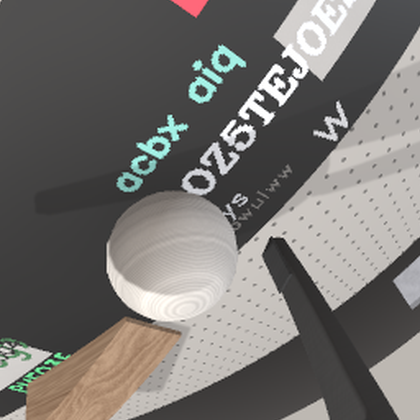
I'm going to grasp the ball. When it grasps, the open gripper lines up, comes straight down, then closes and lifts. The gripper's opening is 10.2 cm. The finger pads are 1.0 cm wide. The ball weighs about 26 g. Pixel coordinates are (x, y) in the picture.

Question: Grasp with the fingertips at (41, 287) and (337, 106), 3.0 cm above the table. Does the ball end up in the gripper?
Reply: No
